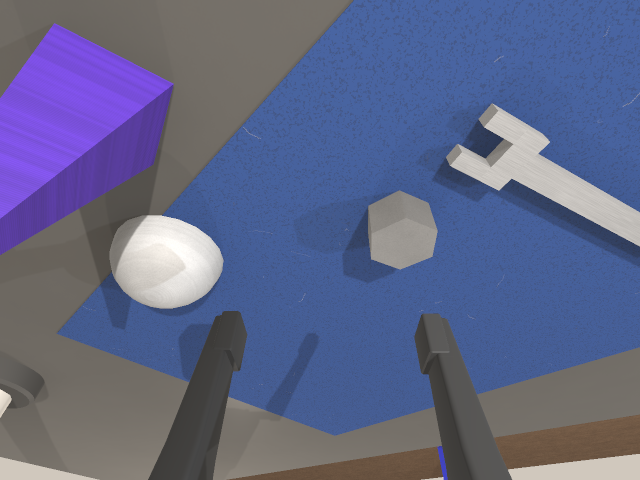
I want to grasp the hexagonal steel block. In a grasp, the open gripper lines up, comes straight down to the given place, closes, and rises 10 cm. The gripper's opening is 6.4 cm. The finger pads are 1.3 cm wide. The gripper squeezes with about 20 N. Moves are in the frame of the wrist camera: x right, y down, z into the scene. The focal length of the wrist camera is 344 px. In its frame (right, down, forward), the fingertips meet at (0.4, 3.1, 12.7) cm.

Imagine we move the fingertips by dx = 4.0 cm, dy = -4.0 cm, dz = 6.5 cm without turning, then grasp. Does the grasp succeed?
Yes

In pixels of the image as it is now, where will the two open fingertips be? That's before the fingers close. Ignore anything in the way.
(341, 223) and (456, 224)

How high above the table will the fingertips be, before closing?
0.9 cm
